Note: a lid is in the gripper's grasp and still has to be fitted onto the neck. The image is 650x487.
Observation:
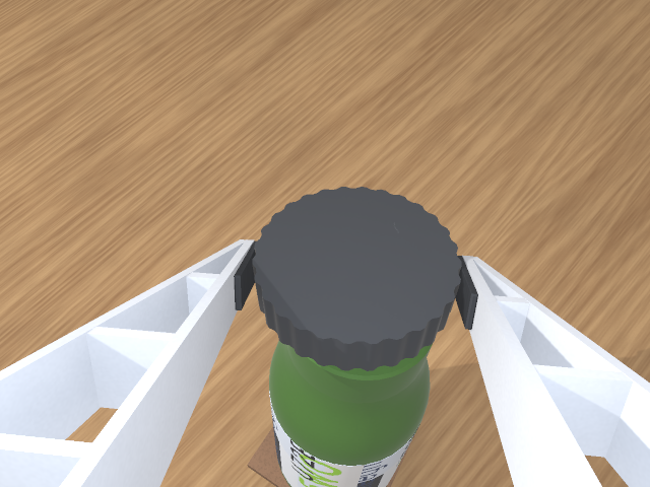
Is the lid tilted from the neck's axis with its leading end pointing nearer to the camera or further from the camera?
Nearer
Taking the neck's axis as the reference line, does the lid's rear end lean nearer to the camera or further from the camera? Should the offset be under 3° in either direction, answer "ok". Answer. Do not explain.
ok
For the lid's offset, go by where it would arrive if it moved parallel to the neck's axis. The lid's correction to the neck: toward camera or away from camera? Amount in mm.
Away from camera, 2.5 mm.
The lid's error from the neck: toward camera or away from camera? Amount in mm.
Toward camera, 2.5 mm.
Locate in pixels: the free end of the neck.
(361, 306)
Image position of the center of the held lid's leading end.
(354, 283)
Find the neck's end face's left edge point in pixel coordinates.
(290, 294)
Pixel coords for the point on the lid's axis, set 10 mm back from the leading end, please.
(355, 258)
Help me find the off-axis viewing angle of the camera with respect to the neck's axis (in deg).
34°
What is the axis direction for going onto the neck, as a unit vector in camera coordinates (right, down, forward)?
[-0.04, 0.65, 0.76]
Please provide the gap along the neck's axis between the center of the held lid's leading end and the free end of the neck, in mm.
14.5 mm
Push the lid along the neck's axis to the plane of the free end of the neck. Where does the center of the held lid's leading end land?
(349, 311)
